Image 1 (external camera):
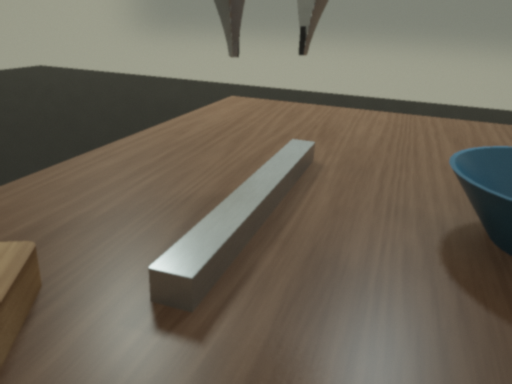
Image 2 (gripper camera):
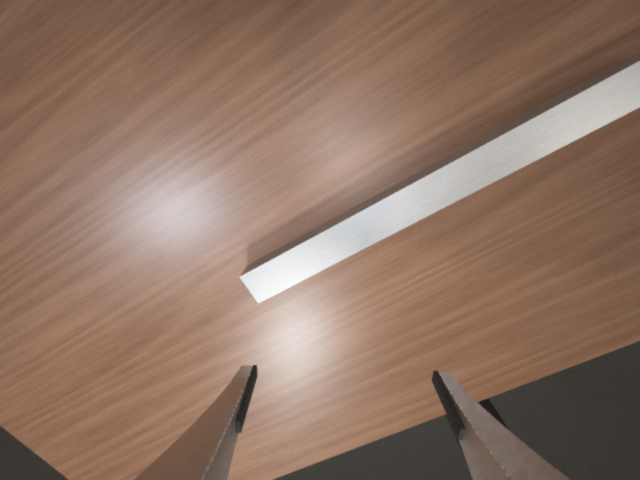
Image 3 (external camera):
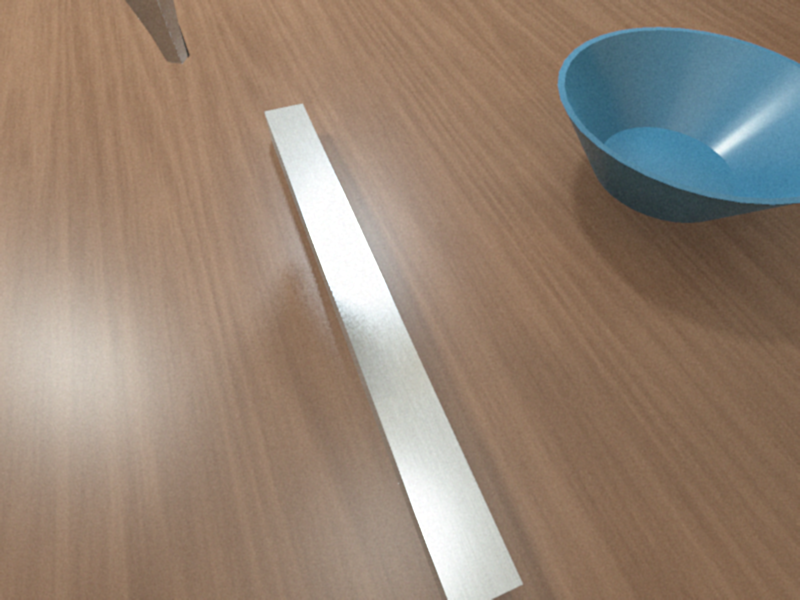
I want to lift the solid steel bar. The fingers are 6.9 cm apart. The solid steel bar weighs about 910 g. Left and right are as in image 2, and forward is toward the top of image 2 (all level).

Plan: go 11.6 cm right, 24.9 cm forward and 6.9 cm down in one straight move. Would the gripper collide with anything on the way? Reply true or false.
false
